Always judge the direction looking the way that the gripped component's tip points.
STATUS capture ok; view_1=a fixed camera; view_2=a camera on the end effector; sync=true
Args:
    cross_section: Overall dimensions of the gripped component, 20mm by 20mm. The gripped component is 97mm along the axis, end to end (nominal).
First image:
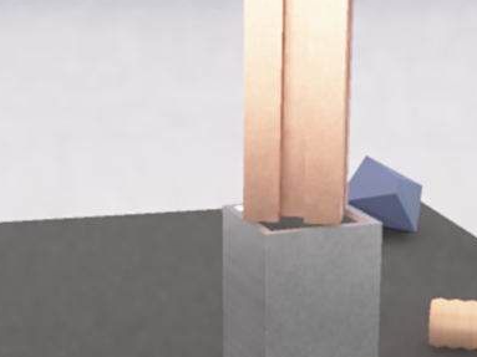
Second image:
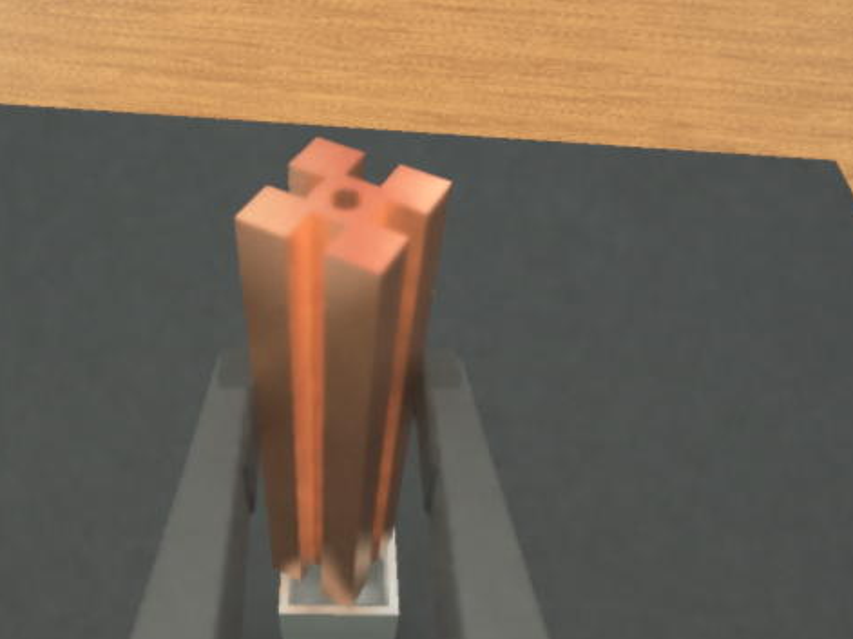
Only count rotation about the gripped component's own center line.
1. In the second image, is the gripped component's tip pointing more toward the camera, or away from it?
Away

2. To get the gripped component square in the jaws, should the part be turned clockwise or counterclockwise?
Counterclockwise

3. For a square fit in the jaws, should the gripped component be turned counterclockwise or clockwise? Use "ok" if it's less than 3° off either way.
Counterclockwise
